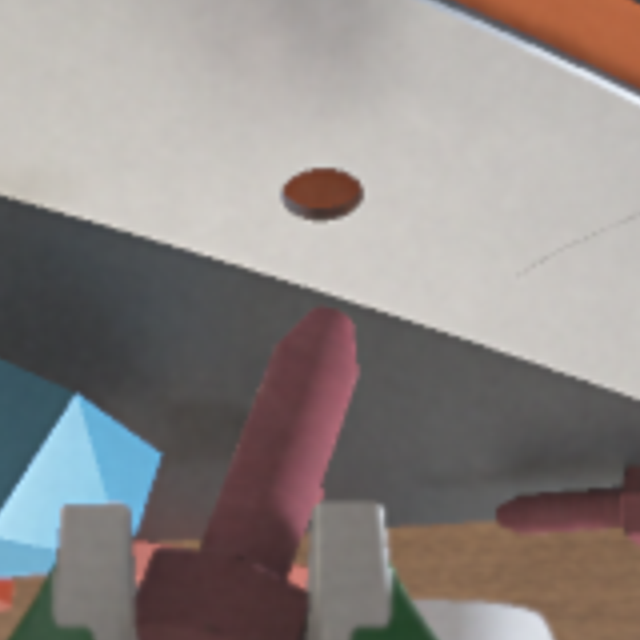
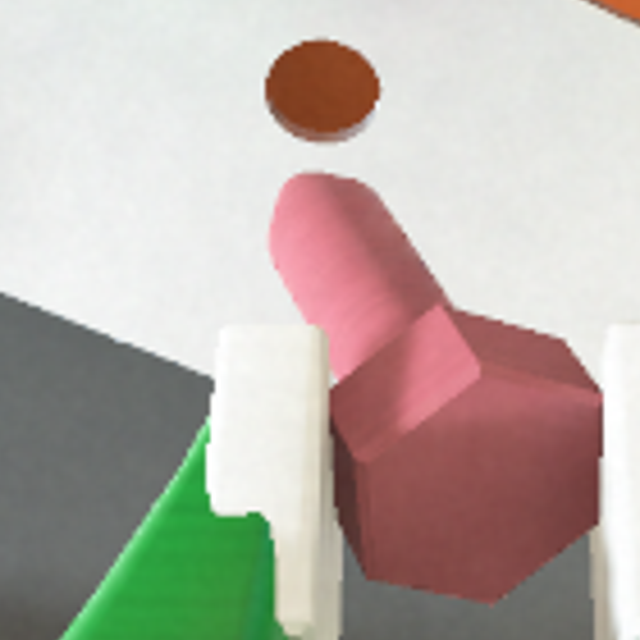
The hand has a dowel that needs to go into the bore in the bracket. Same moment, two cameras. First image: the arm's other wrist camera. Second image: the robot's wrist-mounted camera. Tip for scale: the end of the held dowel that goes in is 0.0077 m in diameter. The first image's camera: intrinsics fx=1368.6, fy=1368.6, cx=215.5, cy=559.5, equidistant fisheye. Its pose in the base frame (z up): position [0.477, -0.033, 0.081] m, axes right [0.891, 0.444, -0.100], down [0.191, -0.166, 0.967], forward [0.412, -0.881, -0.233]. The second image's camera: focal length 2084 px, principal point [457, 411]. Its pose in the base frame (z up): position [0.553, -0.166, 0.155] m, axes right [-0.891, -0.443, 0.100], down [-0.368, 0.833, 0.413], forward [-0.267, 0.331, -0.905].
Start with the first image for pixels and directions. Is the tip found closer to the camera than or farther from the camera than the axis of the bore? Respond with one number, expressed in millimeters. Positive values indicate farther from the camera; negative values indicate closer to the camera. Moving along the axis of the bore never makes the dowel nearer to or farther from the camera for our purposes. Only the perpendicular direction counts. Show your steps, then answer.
The first image: tip at [330, 321], bore at [322, 195]
The second image: tip at [308, 201], bore at [322, 92]
Let g be the gap along the axis, d the offset away from the first image's camera, and s the offset to the right in the first image
s ≈ 0.1 mm
In the first image it looks 11.2 mm out along the axis: 0.76 g + 0.65 d = 11.2
In the second image it looks 6.7 mm out along the axis: 0.46 g - 0.86 d + 0.21 s = 6.7
Solving: g = 14.7 mm, d = 0.1 mm
=> +0.1
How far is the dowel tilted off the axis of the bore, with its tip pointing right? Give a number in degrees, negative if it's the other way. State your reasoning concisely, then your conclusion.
Tip at [330, 321]
30 mm back along its center line: [221, 624]
If it were straight, that would be at [346, 636]
The difference has a component of 124.6 px left
At about 12.62 px/mm, that's 124.6 / 12.62 = 9.9 mm
Its tail end leans asin(9.9 / 30) = 19° that way, so its tip points right
=> +19
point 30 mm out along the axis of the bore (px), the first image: [337, 472]
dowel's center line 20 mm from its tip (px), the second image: [407, 360]
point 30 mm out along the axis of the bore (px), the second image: [294, 340]
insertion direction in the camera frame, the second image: [0.00, -0.59, 0.81]
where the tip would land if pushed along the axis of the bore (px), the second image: [321, 91]
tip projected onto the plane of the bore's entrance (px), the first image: [323, 195]
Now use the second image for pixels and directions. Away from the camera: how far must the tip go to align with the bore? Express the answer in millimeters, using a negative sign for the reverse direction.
0.0
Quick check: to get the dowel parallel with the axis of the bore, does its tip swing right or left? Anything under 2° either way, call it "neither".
right
